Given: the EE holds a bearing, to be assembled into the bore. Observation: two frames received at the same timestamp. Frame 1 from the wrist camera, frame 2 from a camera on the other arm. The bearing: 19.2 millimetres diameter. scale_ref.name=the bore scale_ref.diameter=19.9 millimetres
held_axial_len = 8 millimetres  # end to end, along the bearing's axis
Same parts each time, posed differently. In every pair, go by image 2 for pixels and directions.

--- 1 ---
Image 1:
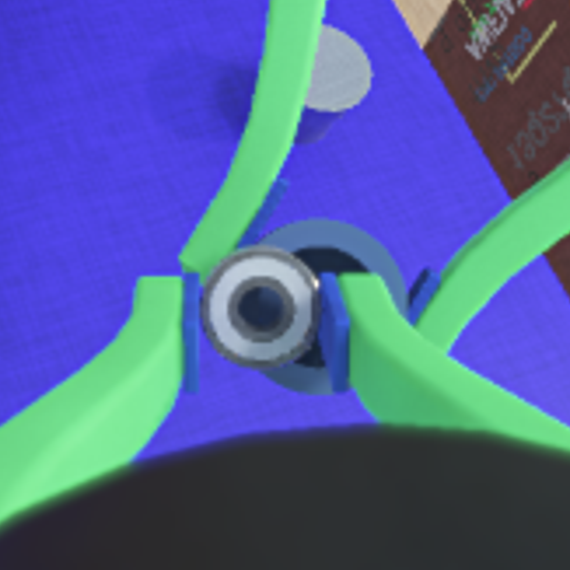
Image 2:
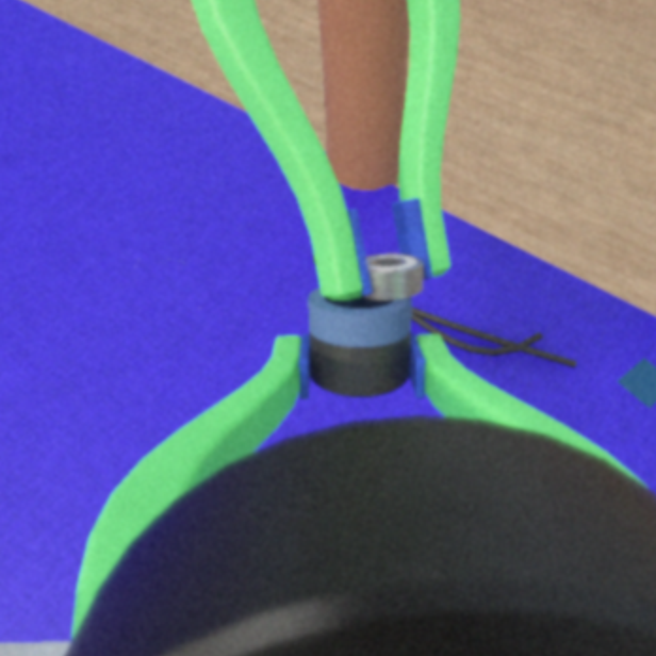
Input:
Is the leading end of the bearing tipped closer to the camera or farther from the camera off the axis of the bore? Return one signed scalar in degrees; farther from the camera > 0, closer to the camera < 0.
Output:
-1
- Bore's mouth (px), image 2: (360, 296)

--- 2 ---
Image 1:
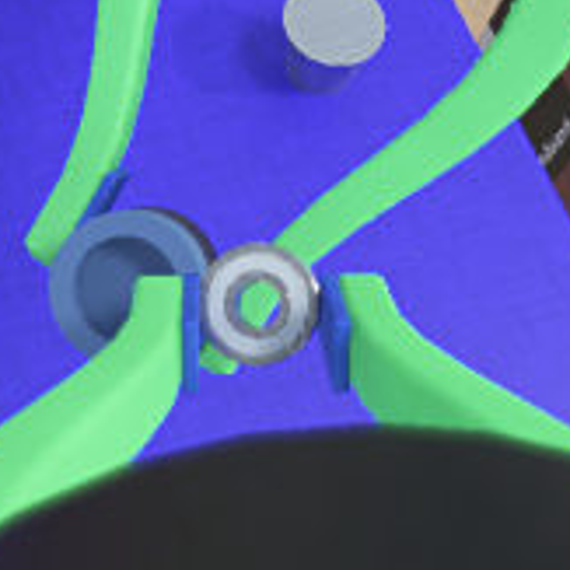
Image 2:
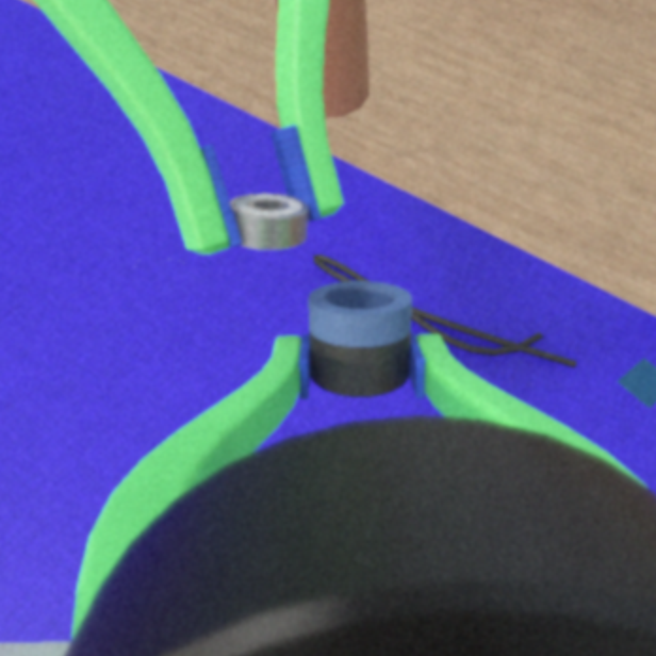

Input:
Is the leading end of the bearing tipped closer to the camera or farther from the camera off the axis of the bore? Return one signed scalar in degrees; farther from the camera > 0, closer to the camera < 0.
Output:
6
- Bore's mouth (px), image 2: (360, 296)

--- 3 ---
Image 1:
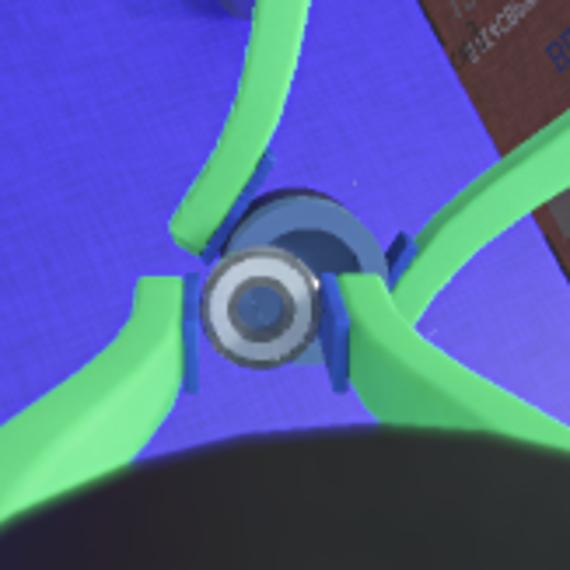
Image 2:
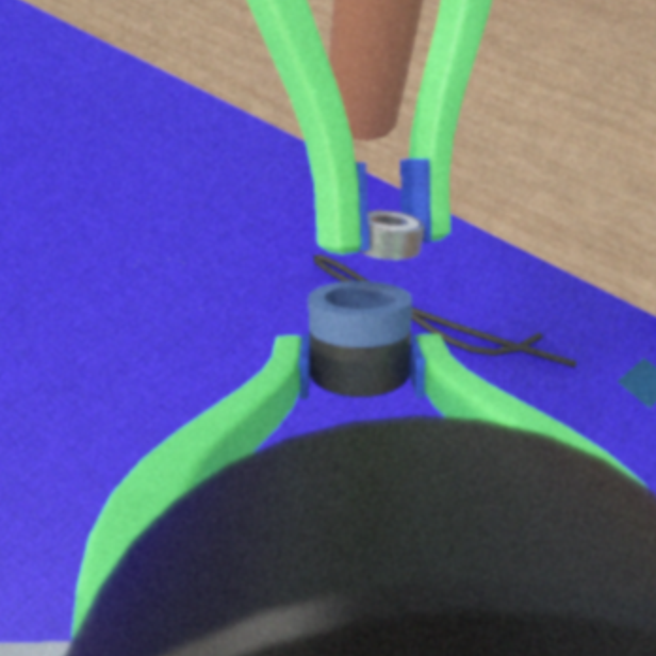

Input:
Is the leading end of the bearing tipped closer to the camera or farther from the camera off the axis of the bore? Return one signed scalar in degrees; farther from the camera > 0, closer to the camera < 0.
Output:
4
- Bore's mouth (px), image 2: (360, 296)
